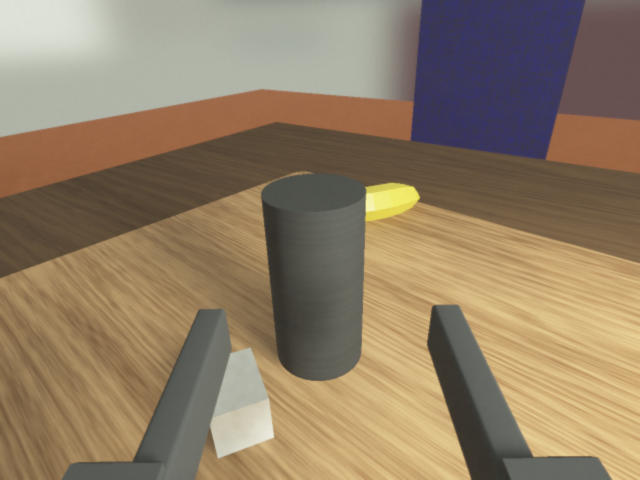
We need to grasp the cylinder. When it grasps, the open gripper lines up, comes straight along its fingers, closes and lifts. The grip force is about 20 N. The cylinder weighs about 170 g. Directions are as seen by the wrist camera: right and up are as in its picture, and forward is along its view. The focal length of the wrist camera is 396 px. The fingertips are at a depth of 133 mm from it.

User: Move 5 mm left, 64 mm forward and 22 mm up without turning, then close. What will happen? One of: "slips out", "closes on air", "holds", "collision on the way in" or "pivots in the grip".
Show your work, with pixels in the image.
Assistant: Open fingertips: [249, 257] and [383, 254]
Their height above the table: 66 mm
Way in: clear.
The fingers overlap it by 20 mm from their tips.
Width at the pads: 47 mm
Once gripped, the pads press on it about 15° from head-on.
Weight: about 170 g
Center of mass: [316, 278]
The pads can hold that.
Answer: holds

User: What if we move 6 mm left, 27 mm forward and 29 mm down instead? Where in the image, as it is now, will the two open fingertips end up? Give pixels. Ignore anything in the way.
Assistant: [230, 386] and [396, 384]

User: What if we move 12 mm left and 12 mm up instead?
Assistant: [194, 292] and [394, 288]

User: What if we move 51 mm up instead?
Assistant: [229, 178] and [428, 173]

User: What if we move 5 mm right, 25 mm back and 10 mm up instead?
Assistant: [226, 315] and [472, 310]
